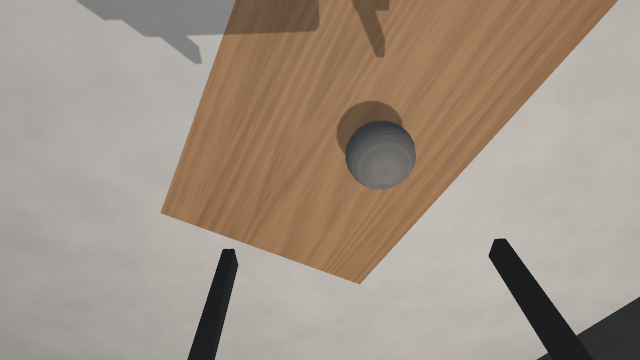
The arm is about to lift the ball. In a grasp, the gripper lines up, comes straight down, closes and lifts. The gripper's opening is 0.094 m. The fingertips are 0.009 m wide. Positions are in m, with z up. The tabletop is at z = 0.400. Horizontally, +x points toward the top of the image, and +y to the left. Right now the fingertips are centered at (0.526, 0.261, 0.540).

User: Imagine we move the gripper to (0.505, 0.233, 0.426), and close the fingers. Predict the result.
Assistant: It's held firmly, and lifts cleanly.

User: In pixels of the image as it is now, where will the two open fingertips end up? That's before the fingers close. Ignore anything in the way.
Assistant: (313, 155) and (446, 150)
